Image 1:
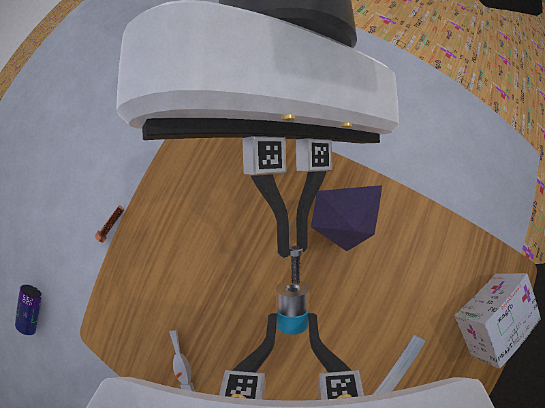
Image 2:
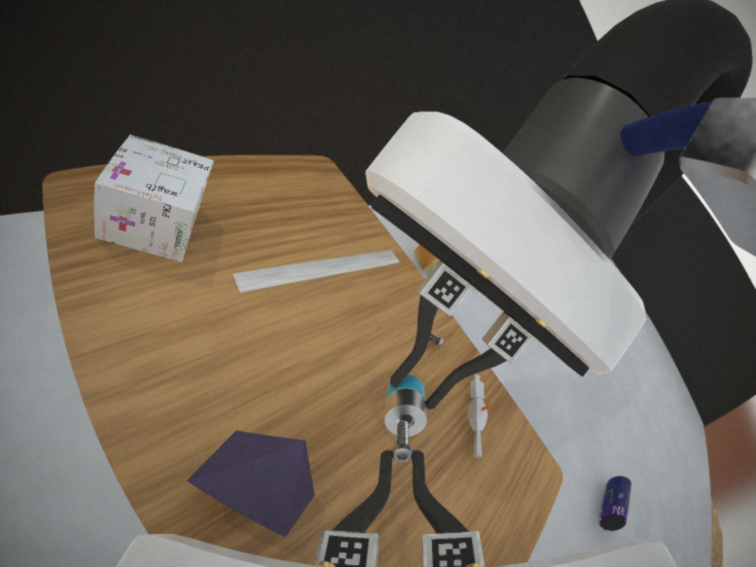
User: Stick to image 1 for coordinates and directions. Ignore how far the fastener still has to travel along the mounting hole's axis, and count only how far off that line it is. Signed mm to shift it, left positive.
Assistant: 1.4 mm
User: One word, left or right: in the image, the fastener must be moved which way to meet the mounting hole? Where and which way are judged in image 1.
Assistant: left
